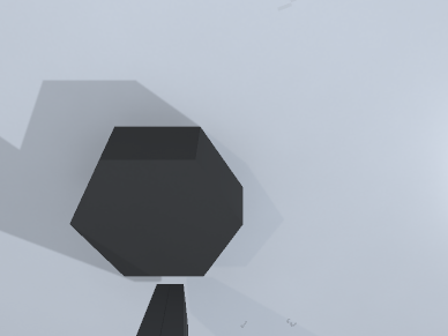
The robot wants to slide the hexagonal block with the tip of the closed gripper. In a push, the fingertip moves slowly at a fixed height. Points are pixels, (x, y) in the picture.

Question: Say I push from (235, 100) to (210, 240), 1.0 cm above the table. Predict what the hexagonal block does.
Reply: It slides, and turns clockwise by about 30° (seen from above).
